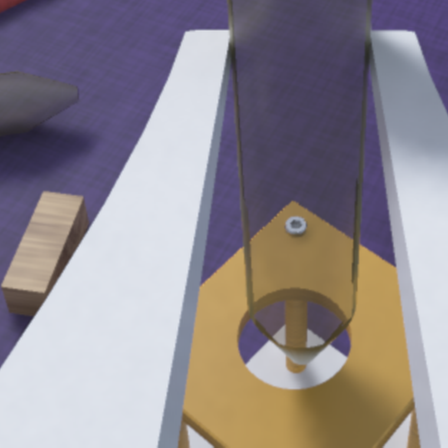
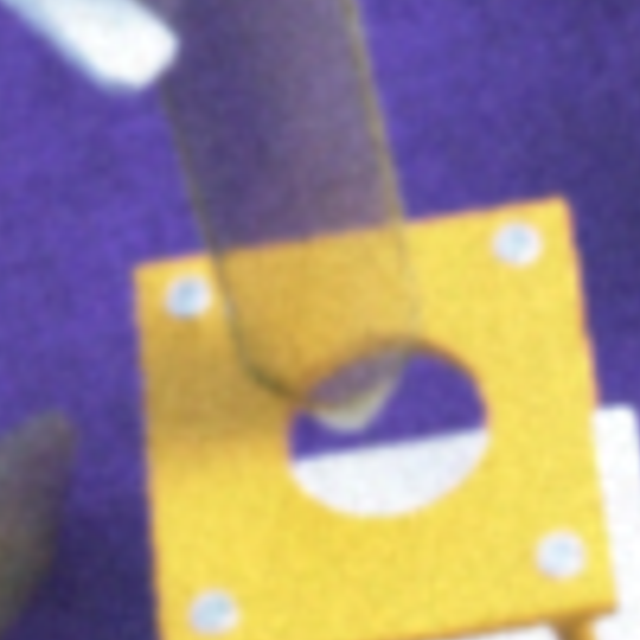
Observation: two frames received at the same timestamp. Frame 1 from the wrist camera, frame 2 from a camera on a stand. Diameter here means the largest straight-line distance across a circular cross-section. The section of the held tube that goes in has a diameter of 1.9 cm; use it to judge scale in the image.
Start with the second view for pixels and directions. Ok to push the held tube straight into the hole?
No. Shift the held tube 3 mm to the right and 2 mm toward the viewer. Then guide it straight in.
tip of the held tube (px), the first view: (302, 353)
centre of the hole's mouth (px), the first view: (294, 336)
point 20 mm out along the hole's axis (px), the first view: (294, 272)
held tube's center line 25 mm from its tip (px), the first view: (301, 271)
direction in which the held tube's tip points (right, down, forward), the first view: [0.00, 0.75, 0.66]
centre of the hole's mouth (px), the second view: (385, 421)
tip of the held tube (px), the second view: (351, 410)
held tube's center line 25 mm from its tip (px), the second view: (317, 279)
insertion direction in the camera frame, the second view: [0.02, 0.58, 0.82]
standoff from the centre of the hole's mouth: 0 mm
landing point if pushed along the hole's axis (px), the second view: (351, 411)
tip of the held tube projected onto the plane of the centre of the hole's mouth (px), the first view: (302, 353)
